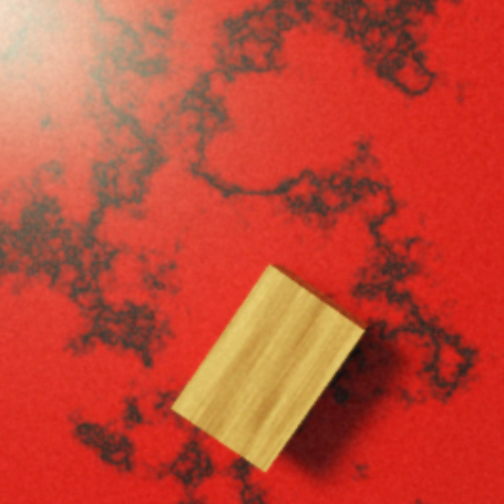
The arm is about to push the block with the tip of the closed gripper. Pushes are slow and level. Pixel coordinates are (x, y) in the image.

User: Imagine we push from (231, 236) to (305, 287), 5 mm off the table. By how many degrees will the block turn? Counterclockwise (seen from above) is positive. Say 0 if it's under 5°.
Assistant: -30
